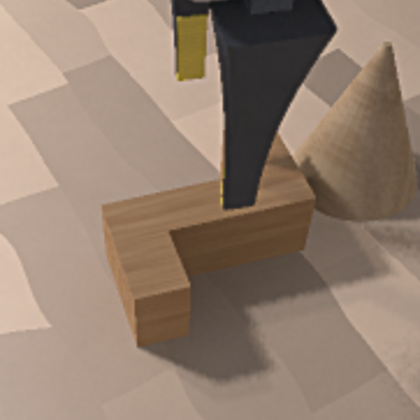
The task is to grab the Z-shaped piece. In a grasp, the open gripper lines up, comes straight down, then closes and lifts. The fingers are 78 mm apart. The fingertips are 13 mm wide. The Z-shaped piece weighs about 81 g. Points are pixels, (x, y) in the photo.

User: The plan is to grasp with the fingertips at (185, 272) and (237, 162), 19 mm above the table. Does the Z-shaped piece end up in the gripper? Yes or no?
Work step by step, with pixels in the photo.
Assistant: Way in: a finger hits the Z-shaped piece at (172, 248).
Answer: No
